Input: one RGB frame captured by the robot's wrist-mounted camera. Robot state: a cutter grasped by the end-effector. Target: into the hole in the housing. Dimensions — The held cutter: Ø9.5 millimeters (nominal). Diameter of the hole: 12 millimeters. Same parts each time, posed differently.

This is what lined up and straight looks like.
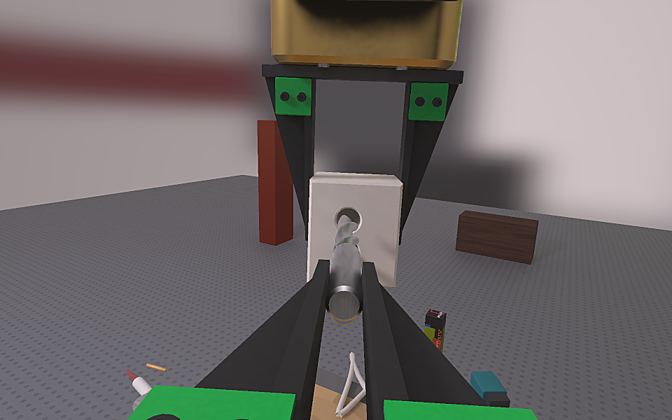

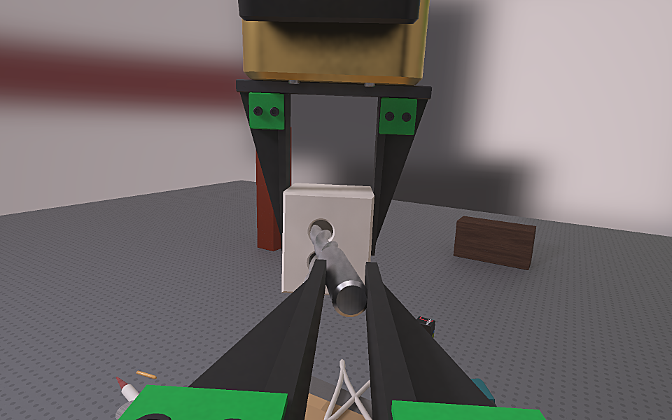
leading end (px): (319, 233)
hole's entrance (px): (321, 231)
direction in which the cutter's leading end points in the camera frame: [-0.13, -0.12, 0.98]

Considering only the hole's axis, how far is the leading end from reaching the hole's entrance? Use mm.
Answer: Unclear when looking along the axis: roughly 3 to 23 mm. A side view would settle it.

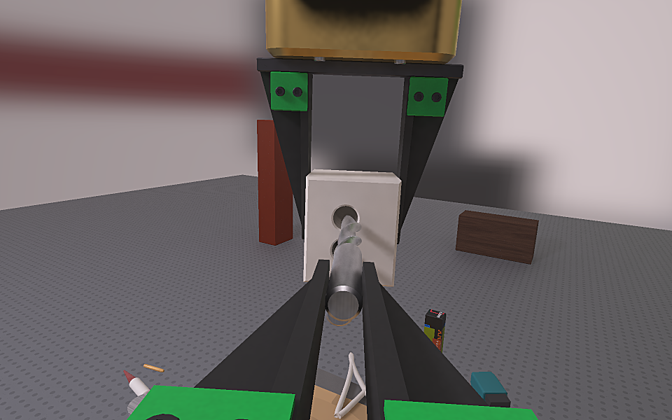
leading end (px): (351, 223)
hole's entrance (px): (345, 218)
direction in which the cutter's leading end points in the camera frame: [0.06, -0.19, 0.98]

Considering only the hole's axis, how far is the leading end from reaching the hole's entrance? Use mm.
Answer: Unclear when looking along the axis: roughly 0 to 15 mm. A side view would settle it.

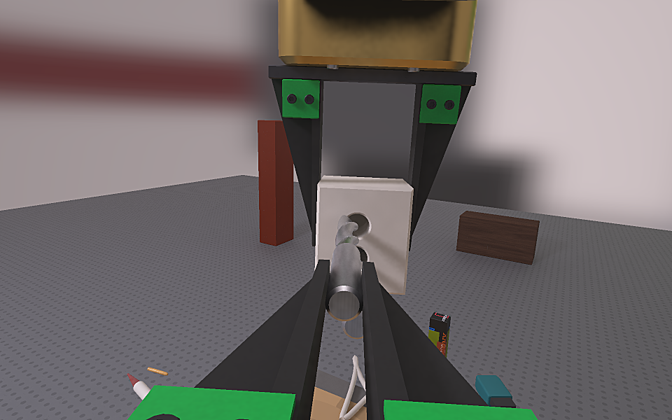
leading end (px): (348, 223)
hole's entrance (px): (357, 226)
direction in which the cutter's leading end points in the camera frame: [0.04, -0.19, 0.98]

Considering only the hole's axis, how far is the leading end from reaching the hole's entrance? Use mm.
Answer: Unclear when looking along the axis: roughly 0 to 13 mm. A side view would settle it.
